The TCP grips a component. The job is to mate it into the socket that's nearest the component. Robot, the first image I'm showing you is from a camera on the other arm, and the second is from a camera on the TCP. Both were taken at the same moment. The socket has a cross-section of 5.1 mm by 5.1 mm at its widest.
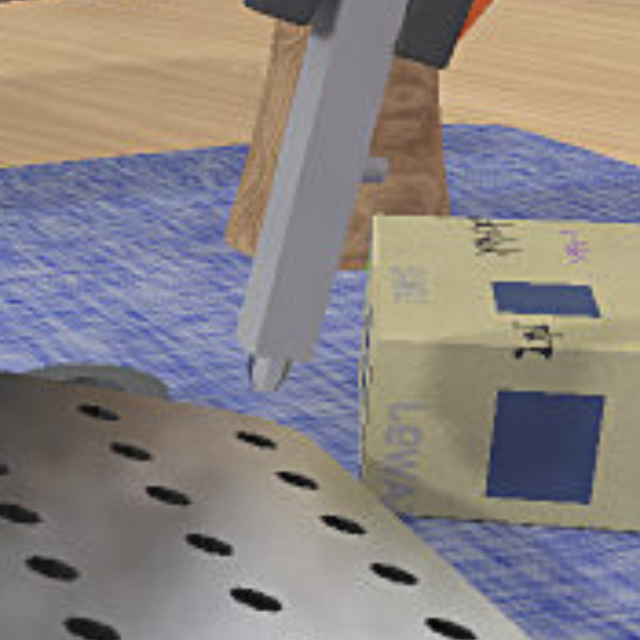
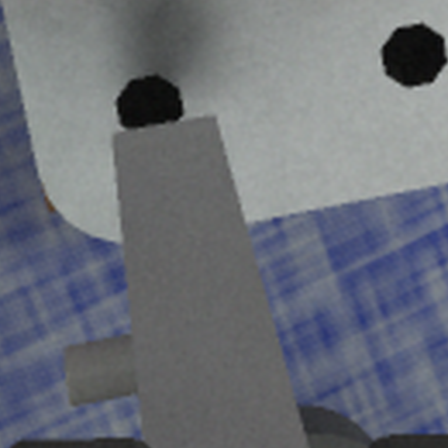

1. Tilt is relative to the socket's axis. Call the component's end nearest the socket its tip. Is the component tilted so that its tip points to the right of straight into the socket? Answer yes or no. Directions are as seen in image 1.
yes
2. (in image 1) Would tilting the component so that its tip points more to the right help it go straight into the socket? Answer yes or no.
no
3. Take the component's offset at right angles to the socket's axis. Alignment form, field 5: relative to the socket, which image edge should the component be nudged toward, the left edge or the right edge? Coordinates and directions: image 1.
Right edge
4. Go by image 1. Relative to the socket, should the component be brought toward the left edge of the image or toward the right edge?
It should be brought toward the right edge.
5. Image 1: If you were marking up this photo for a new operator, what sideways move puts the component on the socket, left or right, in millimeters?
Right, 1.2 mm
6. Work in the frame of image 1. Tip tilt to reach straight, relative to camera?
2.3° toward the camera.
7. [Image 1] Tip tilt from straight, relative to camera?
2.3° away from the camera.
